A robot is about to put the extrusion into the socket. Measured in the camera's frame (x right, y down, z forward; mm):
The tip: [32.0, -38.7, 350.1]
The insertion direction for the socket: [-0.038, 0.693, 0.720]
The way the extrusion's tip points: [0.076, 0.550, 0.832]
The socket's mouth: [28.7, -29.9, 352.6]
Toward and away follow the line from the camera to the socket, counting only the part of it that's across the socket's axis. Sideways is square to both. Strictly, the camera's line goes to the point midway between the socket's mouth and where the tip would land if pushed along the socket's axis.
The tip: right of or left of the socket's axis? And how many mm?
2.4 mm right
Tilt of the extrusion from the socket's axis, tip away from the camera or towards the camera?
away
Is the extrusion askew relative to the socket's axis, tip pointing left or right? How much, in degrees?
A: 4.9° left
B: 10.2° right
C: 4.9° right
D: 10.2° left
C
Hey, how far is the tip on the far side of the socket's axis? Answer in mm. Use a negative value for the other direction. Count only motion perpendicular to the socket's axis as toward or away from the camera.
5.0
